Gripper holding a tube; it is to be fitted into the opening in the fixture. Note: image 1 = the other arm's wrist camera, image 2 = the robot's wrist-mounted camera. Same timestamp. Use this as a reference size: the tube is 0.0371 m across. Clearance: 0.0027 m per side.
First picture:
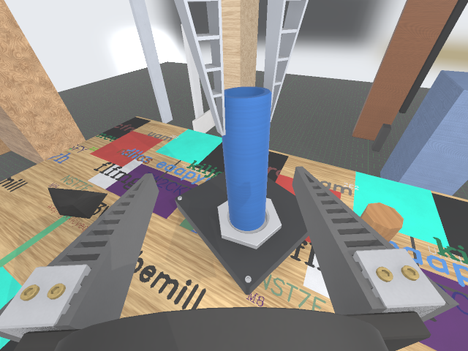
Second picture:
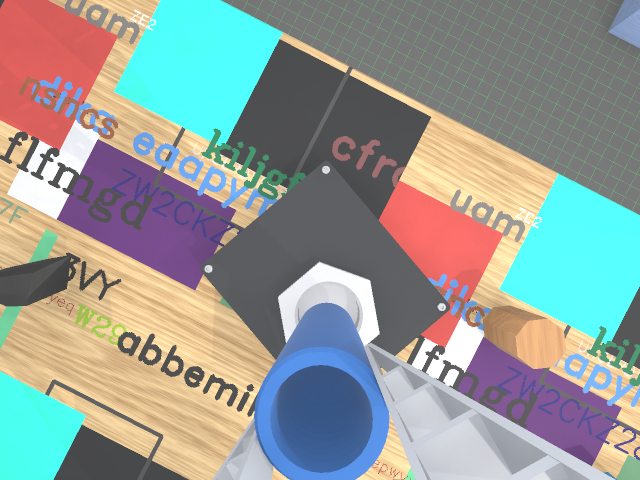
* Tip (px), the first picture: (247, 216)
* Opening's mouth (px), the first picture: (248, 215)
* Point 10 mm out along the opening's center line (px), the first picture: (248, 209)
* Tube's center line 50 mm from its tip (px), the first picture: (246, 178)
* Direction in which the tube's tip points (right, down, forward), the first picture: [0.05, 0.82, 0.57]
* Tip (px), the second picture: (326, 331)
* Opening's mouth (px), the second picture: (328, 315)
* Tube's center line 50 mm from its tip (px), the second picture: (325, 350)
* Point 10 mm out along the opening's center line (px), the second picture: (329, 319)
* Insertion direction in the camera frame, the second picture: [0.00, 0.00, 1.00]
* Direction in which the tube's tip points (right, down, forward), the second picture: [0.03, 0.09, 0.99]
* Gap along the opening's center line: 8.3 mm
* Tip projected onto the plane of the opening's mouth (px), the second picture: (326, 327)
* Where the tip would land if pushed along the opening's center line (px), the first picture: (246, 221)

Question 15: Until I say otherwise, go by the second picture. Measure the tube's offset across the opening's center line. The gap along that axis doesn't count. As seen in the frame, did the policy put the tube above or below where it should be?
Below

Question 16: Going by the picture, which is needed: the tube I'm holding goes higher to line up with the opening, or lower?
higher

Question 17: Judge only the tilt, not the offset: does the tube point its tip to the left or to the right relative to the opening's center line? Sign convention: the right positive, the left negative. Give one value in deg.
2

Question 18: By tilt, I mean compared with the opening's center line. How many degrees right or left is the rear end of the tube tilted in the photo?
2° left.

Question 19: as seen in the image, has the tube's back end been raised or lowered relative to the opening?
it's been raised.

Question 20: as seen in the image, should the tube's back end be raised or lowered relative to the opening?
it should be lowered.

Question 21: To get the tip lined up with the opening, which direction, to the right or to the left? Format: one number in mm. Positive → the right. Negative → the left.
1.6

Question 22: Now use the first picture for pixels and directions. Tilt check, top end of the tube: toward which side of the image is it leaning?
Left

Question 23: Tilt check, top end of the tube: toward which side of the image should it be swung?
Right

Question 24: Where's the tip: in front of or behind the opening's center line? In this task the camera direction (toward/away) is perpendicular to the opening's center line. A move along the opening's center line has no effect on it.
In front
